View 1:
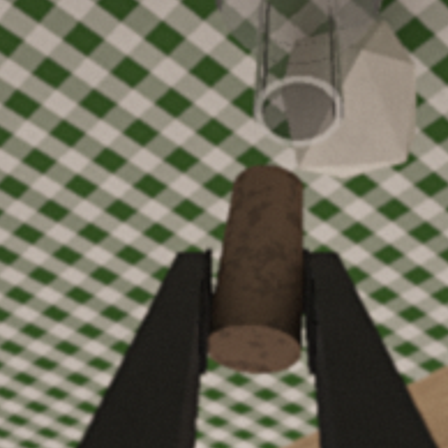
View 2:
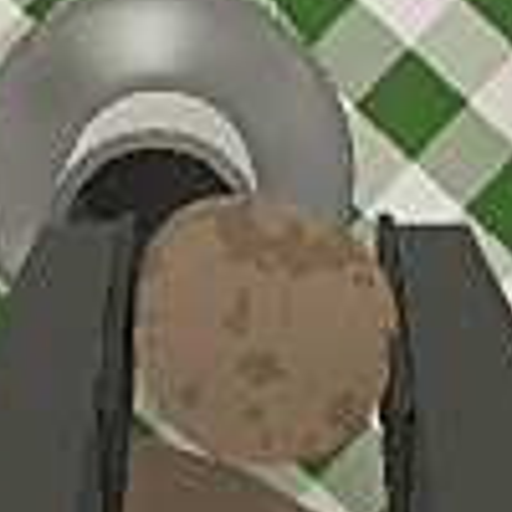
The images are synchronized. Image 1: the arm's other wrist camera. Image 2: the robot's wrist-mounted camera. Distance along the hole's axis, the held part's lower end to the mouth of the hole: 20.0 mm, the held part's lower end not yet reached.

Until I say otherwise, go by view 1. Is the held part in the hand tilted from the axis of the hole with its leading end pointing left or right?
Right

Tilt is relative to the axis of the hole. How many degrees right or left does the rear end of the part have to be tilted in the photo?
3° right.
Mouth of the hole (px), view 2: (155, 238)
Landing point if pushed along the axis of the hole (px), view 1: (270, 111)
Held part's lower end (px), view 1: (268, 188)

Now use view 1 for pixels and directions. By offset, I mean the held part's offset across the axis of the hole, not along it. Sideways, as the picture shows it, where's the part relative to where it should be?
Too far left

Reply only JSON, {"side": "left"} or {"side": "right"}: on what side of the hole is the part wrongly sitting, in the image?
{"side": "left"}
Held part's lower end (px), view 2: (228, 284)

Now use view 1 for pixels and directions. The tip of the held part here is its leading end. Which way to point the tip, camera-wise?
Away from the camera.

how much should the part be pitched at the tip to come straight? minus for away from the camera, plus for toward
-5°
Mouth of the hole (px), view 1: (298, 112)

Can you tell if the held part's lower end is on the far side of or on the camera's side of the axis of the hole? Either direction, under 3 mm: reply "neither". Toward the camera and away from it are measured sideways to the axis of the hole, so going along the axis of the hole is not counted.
neither

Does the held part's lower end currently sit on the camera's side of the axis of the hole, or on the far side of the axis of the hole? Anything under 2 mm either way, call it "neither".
neither
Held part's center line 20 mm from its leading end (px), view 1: (259, 287)
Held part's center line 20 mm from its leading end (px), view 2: (250, 314)
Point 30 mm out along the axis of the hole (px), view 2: (148, 311)
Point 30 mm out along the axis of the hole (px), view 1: (299, 234)
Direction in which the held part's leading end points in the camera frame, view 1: [0.08, -0.80, 0.60]
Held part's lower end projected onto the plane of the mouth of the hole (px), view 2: (223, 239)

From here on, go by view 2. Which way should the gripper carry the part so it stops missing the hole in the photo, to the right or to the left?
It should carry it to the left.

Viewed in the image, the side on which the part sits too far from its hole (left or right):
Right

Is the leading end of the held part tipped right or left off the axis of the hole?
Left
